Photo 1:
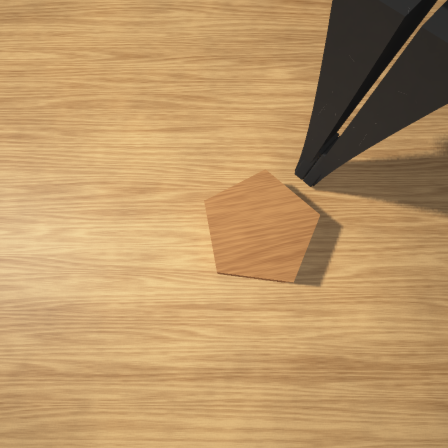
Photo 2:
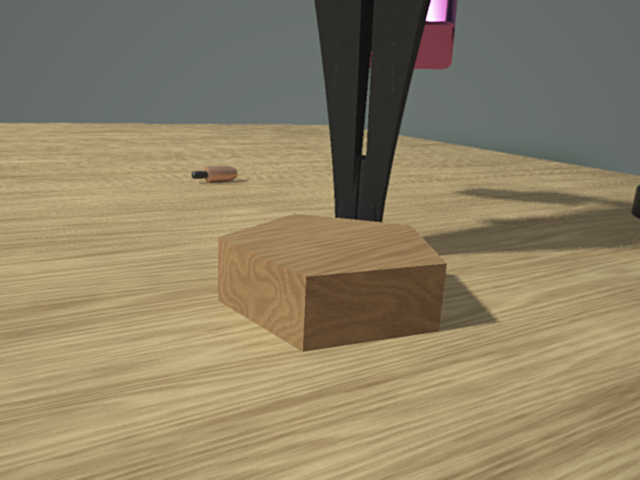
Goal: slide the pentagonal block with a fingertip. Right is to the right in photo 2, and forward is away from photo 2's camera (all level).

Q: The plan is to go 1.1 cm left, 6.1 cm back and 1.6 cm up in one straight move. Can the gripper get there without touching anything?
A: No.
